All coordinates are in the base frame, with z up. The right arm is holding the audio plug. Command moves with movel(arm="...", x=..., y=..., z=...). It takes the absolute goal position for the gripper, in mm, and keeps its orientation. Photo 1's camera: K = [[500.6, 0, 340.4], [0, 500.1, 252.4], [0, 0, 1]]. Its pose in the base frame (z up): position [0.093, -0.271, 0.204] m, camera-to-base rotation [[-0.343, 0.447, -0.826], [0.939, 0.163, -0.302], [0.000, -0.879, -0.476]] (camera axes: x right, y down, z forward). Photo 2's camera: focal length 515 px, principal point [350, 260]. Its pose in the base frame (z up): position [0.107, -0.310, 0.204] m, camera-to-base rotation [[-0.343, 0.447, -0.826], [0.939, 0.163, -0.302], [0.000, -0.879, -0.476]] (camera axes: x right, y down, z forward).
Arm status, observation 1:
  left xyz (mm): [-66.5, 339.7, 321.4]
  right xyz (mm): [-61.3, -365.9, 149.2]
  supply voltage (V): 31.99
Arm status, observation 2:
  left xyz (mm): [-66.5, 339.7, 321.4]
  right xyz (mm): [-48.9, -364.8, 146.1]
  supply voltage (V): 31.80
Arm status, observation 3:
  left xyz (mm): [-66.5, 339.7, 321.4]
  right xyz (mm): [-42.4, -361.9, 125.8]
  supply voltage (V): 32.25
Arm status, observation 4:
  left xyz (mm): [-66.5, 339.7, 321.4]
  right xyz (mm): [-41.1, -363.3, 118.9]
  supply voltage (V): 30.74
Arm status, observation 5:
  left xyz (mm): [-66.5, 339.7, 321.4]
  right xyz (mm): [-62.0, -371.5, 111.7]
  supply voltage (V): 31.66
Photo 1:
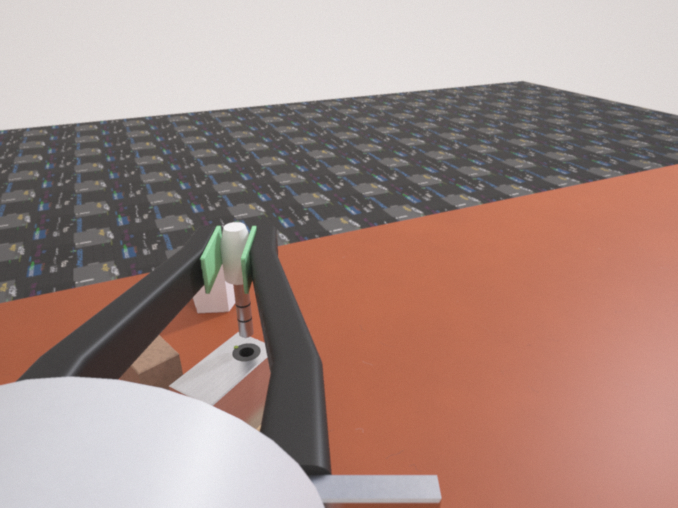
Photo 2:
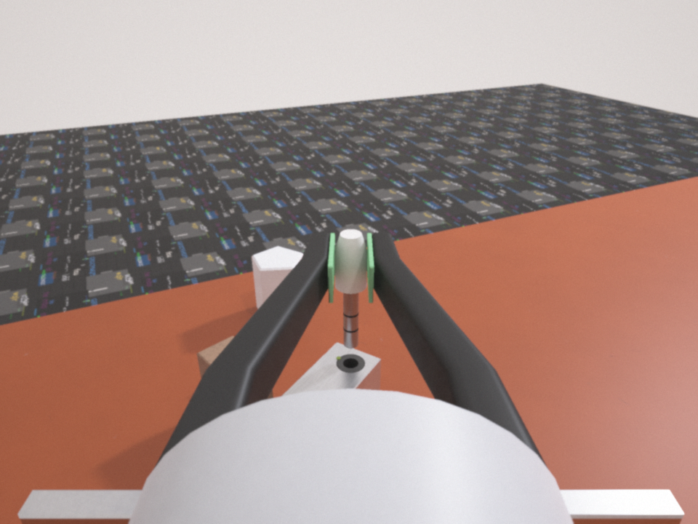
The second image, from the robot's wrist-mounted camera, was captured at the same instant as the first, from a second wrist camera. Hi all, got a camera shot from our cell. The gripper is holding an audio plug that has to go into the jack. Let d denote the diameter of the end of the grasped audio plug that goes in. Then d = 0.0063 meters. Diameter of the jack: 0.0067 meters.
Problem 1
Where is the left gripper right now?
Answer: [-66.5, 339.7, 321.4]
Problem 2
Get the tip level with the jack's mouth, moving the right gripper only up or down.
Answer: movel(arm="right", x=-62.0, y=-371.5, z=104.8)
